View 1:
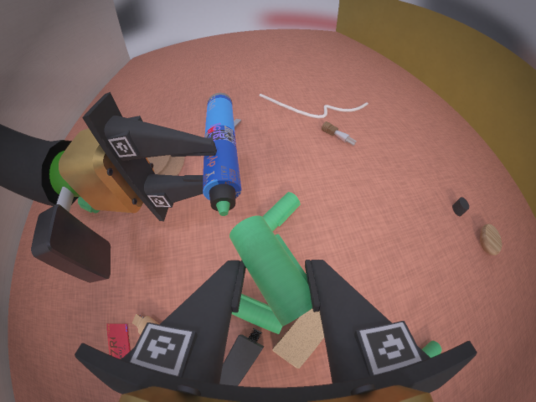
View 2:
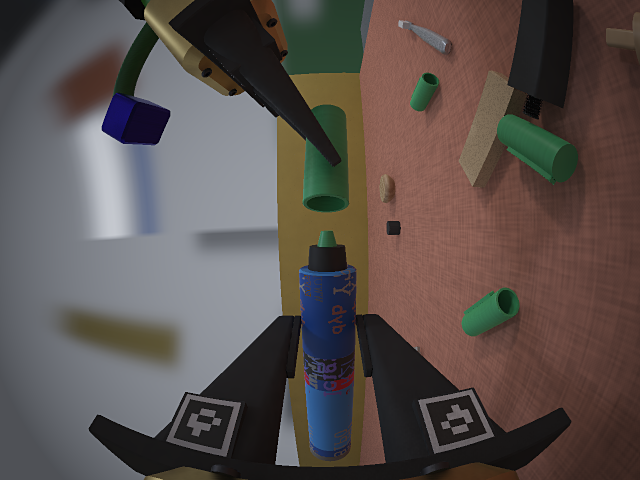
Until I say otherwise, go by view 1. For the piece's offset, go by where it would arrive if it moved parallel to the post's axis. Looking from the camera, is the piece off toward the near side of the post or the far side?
Near side

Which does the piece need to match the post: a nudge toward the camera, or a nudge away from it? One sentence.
It needs a nudge away from the camera.

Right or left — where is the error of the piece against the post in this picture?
Right

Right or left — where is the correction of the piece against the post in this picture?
Left

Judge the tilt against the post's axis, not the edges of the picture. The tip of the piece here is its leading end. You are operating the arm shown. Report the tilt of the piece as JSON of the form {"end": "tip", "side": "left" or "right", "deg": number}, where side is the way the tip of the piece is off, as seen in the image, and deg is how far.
{"end": "tip", "side": "left", "deg": 21}

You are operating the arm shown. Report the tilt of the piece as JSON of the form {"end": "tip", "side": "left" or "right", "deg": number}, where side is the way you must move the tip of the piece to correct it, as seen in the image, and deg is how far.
{"end": "tip", "side": "right", "deg": 21}

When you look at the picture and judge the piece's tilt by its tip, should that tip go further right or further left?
The tip should go further right.
